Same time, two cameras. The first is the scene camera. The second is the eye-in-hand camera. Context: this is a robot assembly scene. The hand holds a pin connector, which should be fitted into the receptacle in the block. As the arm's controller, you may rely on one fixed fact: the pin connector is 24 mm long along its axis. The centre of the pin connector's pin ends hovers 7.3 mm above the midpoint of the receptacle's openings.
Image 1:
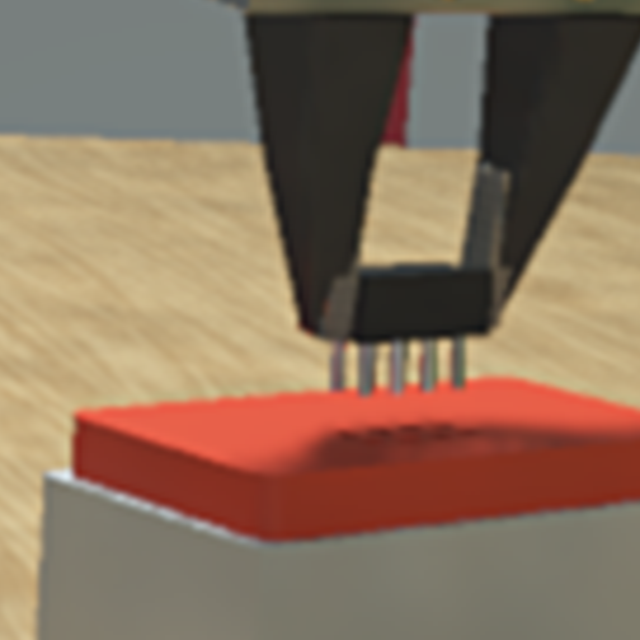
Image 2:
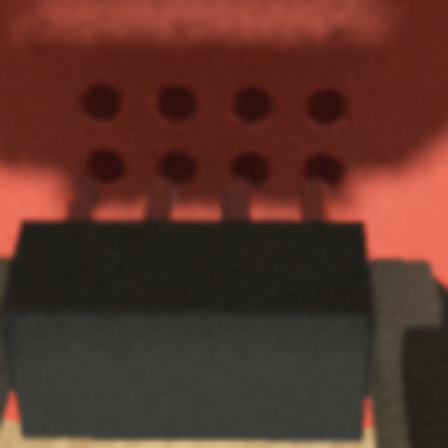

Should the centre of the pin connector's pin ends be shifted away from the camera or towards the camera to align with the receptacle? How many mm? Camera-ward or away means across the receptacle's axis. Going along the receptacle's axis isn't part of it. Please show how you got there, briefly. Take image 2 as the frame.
Image 2: leading end at (199, 220), receptacle at (213, 139)
Image 1: leading end at (397, 390), receptacle at (408, 433)
Let g be the gap along the axis, d the offset away from image 2's camera, and s the offset to the right in image 2
s ≈ -0.9 mm
In image 2 it looks 8.6 mm out along the axis: 0.51 g + 0.86 d + 0.01 s = 8.6
In image 1 it looks 8.1 mm out along the axis: 0.98 g + 0.15 d - 0.12 s = 8.1
Solving: g = 7.3 mm, d = 5.7 mm
Answer: 5.7 mm towards
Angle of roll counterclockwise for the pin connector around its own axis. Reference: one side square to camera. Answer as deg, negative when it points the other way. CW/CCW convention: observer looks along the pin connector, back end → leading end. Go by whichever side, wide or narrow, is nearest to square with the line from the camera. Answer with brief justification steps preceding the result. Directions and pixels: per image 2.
Across its leading end, its midline runs from (76, 219) to (324, 221)
Square to the camera, that would run from (75, 211) to (323, 228)
So it's rolled about 5° counterclockwise
Answer: 5
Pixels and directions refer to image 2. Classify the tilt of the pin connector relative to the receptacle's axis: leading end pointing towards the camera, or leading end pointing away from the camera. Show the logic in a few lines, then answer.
If it were straight, the pin connector would be seen about 34° from end-on
It's seen about 38° from end-on
Its back end leans 38 - 34 = 4° away from the camera, so its leading end points towards the camera
Answer: towards
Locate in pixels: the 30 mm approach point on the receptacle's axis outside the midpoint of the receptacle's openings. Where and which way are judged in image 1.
(420, 280)
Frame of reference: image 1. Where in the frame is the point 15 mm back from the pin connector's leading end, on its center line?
(400, 314)
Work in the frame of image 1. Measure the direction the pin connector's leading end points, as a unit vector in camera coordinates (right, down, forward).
[-0.03, 0.98, 0.20]
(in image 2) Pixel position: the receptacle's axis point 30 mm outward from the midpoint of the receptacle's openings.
(202, 311)
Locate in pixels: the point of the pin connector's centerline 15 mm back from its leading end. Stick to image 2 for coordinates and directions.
(193, 314)
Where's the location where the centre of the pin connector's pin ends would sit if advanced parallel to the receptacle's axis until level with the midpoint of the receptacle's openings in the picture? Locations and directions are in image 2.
(202, 183)
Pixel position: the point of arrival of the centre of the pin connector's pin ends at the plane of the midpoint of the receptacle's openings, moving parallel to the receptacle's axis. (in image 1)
(394, 427)
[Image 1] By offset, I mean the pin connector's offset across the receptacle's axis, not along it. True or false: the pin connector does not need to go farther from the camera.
True
